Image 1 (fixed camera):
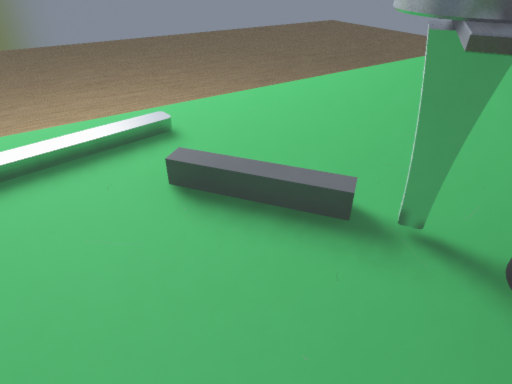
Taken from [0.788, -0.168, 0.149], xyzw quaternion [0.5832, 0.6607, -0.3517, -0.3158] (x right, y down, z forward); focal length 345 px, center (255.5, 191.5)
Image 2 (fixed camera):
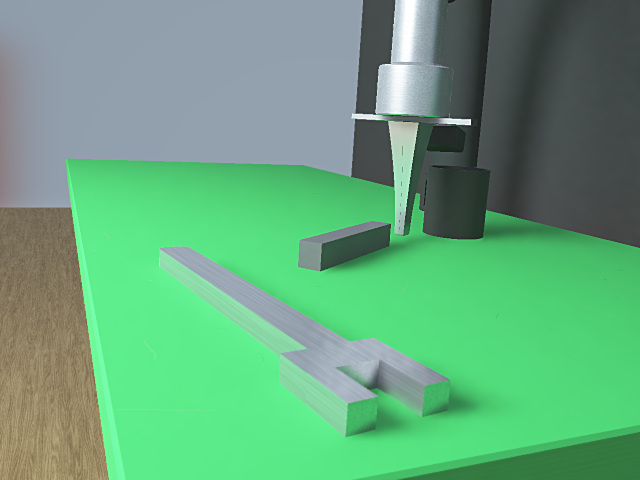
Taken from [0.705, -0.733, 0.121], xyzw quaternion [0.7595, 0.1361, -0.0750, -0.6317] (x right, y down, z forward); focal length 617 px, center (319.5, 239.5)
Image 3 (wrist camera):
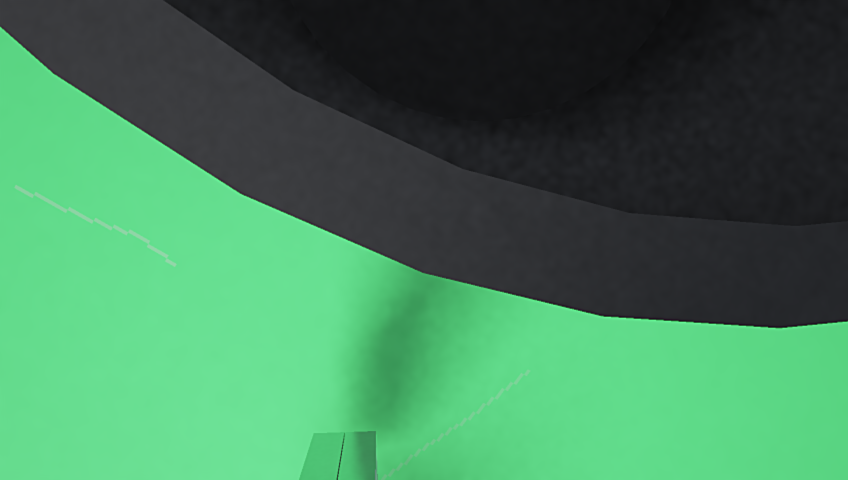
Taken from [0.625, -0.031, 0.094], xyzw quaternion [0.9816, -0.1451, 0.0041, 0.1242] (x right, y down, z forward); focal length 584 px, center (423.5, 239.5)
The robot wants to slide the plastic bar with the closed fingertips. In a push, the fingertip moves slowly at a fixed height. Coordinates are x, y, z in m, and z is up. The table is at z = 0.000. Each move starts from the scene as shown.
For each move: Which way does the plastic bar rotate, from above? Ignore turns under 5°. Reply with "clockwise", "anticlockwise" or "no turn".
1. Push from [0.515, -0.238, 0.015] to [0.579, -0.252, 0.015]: anticlockwise
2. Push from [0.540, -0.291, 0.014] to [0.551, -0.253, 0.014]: no turn
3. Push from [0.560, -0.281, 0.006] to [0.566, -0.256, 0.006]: no turn
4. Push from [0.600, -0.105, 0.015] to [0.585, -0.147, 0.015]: no turn
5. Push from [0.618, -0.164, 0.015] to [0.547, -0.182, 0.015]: anticlockwise
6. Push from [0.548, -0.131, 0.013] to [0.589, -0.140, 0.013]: clockwise
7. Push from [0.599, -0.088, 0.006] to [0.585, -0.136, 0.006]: no turn
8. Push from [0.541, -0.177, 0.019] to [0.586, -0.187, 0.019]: clockwise
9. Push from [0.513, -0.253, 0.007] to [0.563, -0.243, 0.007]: anticlockwise
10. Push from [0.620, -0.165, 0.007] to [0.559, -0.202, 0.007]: no turn
